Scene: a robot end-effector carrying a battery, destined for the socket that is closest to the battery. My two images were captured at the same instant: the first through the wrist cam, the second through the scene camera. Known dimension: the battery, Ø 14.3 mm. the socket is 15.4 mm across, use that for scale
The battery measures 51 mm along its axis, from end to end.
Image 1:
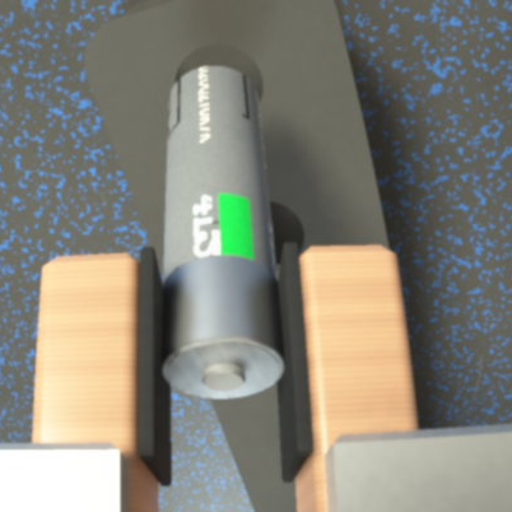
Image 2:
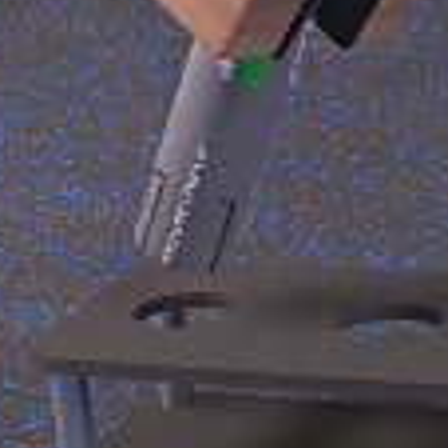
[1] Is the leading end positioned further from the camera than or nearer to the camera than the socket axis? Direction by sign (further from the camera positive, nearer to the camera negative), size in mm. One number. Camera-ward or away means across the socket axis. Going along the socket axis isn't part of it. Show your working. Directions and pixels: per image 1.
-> Image 1: leading end at (213, 100), socket at (218, 86)
Image 2: leading end at (182, 248), socket at (187, 309)
Let g be the gap along the axis, d the offset away from image 1's camera, and s the offset to the right in image 1
s ≈ 0.0 mm
In image 1 it looks 2.4 mm out along the axis: 0.26 g + 0.96 d = 2.4
In image 2 it looks 8.6 mm out along the axis: 0.95 g - 0.28 d + 0.15 s = 8.6
Solving: g = 9.1 mm, d = 0.0 mm
So: 0.0
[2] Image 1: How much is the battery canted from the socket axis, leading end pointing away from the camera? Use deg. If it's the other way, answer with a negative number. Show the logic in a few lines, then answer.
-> Leading end at (213, 100)
50 mm back along its center line: (223, 372)
If it were straight, that would be at (161, 240)
The difference has a component of 124.5 px further from the camera
At about 7.93 px/mm, that's 124.5 / 7.93 = 15.7 mm
Its tail end leans asin(15.7 / 50) = 18° that way, so its leading end points nearer to the camera
So: -18
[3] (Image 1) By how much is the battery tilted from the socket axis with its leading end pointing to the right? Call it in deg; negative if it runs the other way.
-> -14
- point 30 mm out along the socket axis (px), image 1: (197, 141)
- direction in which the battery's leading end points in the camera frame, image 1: [-0.02, -0.85, 0.53]
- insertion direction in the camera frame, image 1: [0.10, -0.59, 0.80]
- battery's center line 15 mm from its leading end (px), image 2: (213, 154)
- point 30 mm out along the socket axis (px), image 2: (169, 102)
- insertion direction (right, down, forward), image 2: [0.04, 0.94, 0.33]
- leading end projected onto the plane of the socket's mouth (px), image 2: (187, 309)
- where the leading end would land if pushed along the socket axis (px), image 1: (218, 86)
